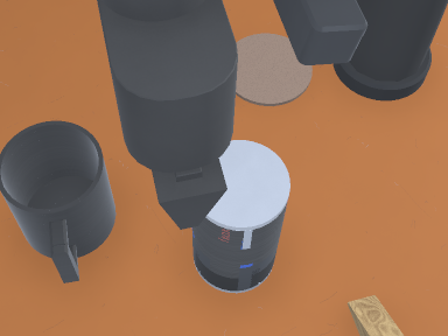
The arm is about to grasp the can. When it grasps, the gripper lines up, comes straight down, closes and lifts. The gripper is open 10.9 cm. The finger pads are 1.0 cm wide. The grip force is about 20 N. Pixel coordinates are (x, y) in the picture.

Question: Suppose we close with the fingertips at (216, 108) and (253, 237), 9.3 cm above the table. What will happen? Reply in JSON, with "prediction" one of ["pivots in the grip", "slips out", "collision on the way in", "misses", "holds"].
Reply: {"prediction": "collision on the way in"}
